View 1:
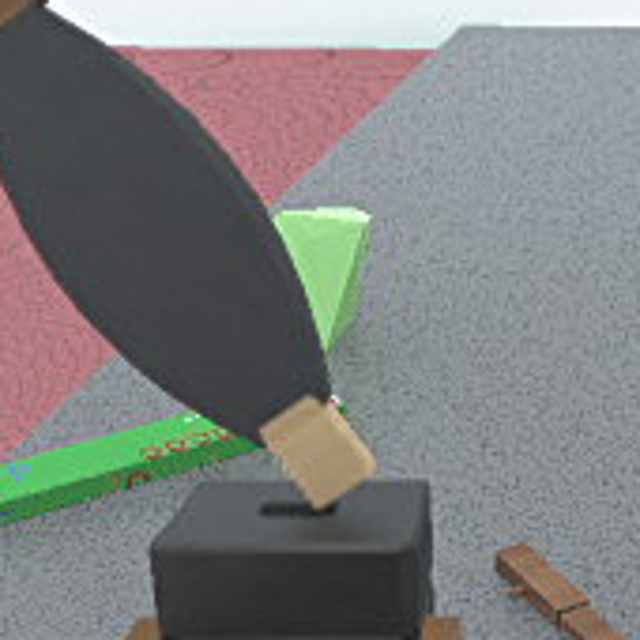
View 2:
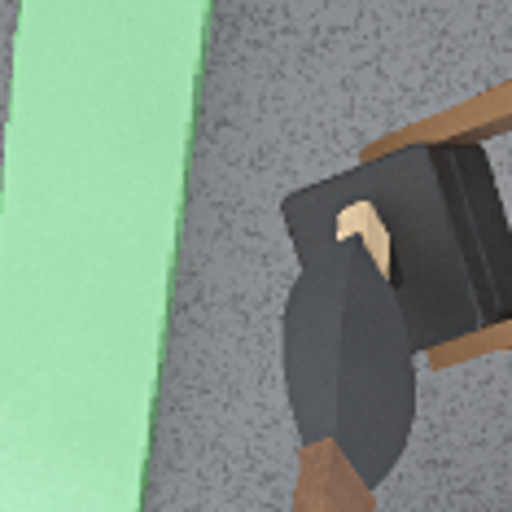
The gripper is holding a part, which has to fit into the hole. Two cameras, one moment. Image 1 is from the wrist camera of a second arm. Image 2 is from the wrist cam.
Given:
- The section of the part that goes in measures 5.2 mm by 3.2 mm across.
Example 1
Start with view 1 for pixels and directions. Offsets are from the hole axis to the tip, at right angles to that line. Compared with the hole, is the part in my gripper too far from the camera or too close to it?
It's too close to the camera.
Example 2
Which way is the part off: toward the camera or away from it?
Toward the camera, 1.1 mm.
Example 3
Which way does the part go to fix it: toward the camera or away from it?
Away from the camera, 1.1 mm.
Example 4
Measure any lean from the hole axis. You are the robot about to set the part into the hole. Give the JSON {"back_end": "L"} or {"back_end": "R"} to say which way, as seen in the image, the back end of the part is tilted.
{"back_end": "L"}
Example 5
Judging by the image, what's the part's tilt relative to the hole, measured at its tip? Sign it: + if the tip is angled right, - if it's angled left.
34°
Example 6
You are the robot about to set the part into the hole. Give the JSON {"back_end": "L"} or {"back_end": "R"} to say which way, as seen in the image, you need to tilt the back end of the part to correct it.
{"back_end": "R"}
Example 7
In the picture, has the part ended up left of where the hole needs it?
No
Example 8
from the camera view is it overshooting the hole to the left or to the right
to the right
